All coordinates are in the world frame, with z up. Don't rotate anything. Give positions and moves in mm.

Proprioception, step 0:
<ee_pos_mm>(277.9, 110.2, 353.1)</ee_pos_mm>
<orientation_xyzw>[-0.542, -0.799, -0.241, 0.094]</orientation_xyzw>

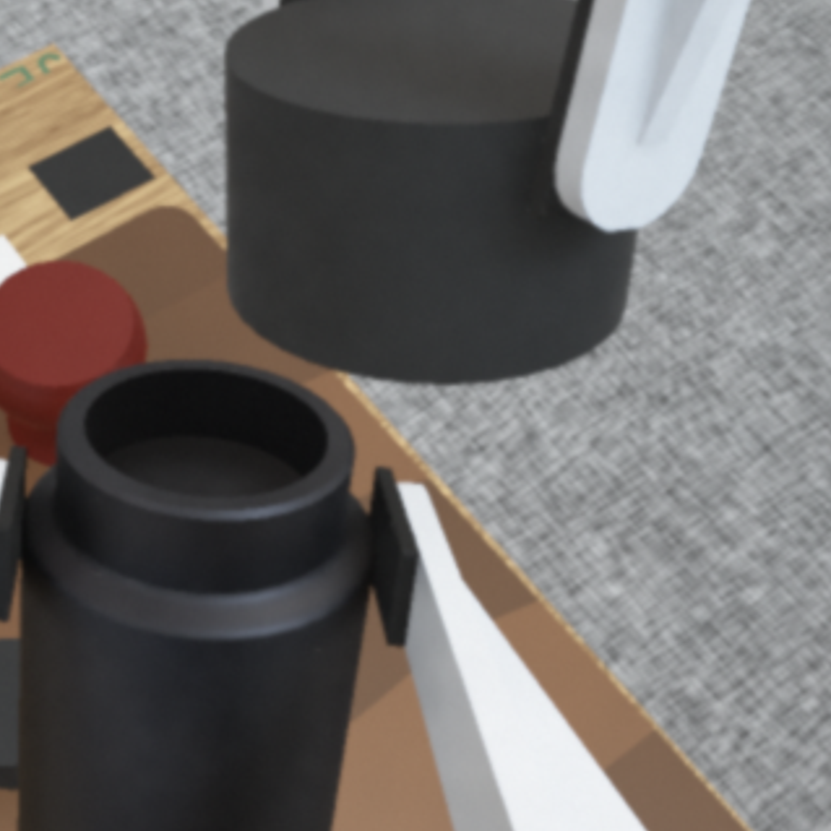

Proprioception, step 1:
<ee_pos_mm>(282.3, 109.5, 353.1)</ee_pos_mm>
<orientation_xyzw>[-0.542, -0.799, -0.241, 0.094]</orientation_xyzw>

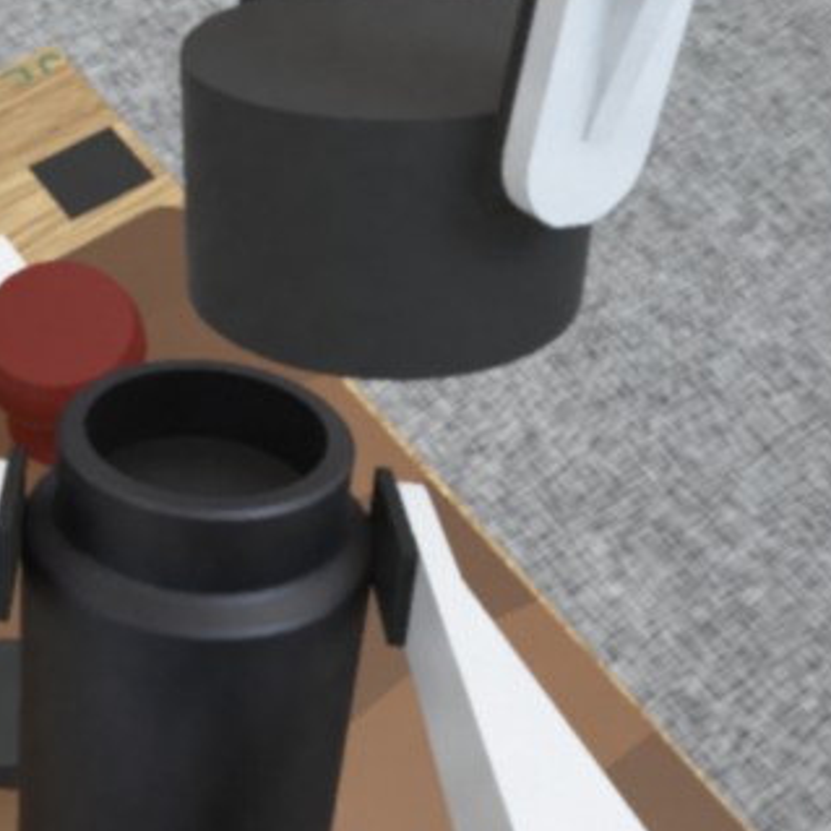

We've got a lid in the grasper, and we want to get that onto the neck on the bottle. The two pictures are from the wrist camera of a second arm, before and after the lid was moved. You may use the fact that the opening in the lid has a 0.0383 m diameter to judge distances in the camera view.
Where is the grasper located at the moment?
(282.3, 109.5, 353.1)
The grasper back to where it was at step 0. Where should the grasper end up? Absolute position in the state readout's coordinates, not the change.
(277.9, 110.2, 353.1)
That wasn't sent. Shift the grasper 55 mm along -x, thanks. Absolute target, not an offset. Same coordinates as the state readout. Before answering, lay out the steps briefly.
Now at (282.3, 109.5, 353.1)
Move by (-55.0, 0.0, 0.0)
x: 282.3 - 55.0 = 227.3
y: 109.5 + 0.0 = 109.5
z: 353.1 + 0.0 = 353.1
=> (227.3, 109.5, 353.1)
